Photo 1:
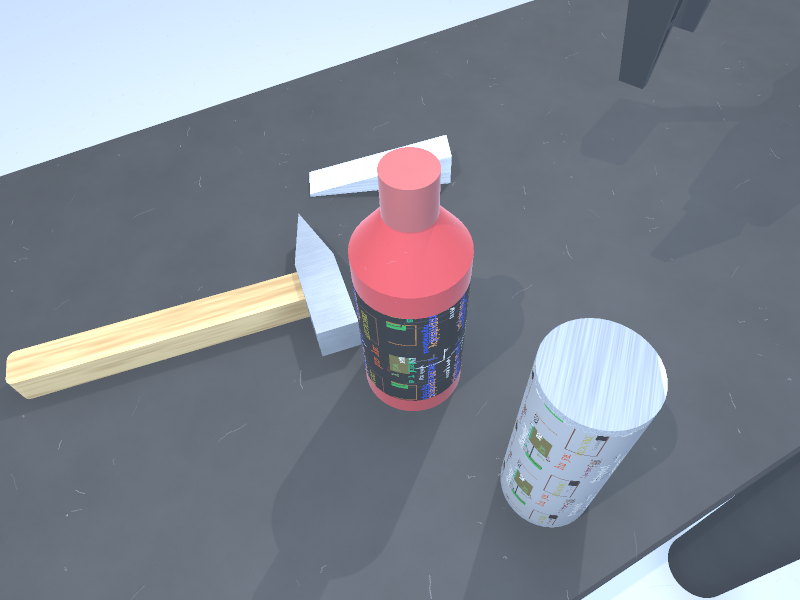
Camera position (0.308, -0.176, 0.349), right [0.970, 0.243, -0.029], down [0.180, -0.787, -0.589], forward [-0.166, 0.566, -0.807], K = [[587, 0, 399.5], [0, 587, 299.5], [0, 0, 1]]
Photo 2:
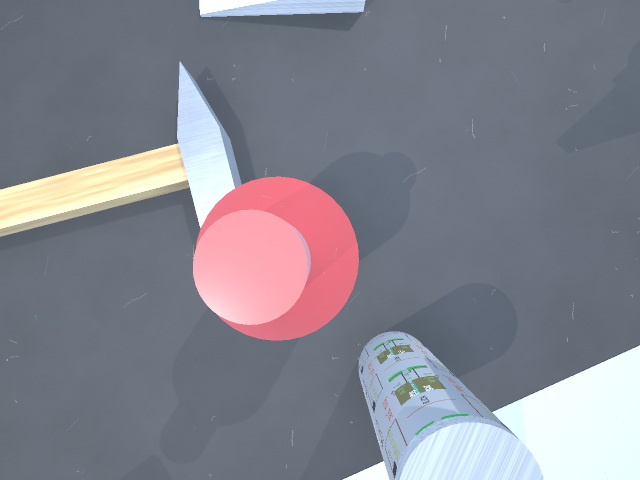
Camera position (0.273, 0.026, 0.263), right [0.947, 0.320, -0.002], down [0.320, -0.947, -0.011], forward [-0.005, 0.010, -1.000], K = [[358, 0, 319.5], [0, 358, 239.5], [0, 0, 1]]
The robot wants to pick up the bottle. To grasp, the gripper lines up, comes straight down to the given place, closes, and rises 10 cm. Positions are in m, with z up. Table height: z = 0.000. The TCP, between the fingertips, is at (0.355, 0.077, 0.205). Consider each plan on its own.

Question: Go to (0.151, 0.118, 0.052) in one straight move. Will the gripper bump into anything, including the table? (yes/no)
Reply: no

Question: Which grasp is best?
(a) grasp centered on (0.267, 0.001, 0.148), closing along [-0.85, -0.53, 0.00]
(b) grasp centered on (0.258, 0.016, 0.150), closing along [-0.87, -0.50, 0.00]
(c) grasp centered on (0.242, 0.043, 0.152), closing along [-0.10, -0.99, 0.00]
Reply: (b)

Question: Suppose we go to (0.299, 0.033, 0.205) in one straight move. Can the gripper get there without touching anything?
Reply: Yes

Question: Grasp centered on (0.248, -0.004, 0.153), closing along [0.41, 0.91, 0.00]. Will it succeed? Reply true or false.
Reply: false

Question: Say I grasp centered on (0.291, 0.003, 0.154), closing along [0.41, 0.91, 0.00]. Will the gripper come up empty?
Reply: Yes

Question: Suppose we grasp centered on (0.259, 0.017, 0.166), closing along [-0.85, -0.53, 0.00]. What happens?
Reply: It's held firmly, and lifts cleanly.

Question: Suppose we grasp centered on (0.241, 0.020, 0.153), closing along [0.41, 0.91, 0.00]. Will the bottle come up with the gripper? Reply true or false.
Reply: false

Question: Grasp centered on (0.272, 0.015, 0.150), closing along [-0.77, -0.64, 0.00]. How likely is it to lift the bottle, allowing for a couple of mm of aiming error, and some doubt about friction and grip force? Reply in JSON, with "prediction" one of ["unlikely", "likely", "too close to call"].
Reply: {"prediction": "too close to call"}
